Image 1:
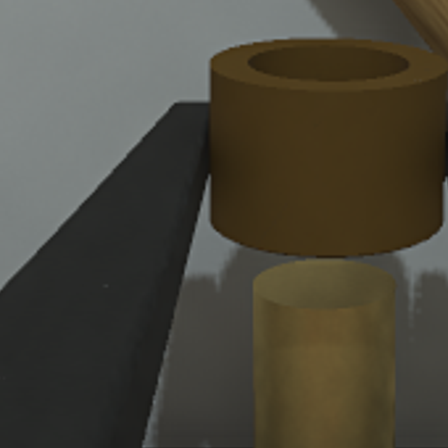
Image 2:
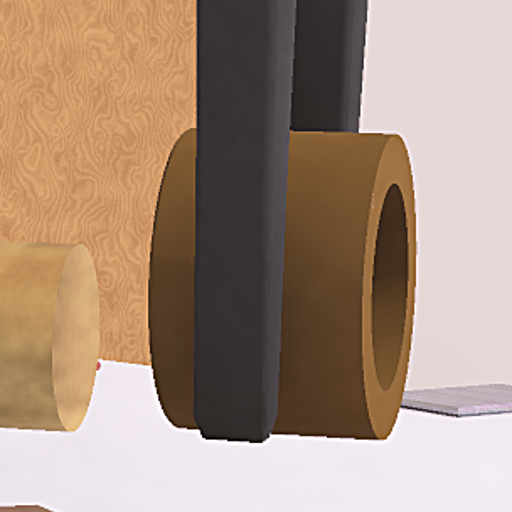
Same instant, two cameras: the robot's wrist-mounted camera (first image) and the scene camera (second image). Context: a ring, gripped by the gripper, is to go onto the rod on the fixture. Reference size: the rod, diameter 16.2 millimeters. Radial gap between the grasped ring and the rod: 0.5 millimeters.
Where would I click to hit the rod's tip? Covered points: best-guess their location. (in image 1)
(324, 283)
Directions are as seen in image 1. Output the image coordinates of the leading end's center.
(326, 219)
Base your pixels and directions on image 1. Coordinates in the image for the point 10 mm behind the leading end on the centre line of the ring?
(327, 130)
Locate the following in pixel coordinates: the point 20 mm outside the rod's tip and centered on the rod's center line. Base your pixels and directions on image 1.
(324, 111)
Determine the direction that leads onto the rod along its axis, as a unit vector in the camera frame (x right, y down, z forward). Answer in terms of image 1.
[0.00, 0.98, 0.20]
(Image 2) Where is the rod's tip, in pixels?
(76, 338)
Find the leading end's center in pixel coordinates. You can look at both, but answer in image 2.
(184, 278)
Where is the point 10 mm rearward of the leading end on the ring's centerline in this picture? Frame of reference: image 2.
(301, 283)
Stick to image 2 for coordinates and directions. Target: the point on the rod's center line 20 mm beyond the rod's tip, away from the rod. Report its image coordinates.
(308, 349)
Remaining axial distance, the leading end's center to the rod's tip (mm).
9.3 mm
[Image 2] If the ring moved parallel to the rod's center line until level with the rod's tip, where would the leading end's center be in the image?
(77, 273)
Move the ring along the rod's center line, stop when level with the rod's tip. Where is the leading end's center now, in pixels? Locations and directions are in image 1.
(326, 301)
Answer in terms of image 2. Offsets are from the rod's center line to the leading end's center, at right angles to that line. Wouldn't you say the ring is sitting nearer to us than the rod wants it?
Yes
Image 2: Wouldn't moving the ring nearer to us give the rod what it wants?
No
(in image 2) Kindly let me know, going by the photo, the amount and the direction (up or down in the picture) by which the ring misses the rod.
Up, 5.5 mm
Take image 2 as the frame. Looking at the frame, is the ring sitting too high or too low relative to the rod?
Too high
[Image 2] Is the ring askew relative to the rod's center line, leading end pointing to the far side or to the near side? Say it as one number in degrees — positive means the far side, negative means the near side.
1
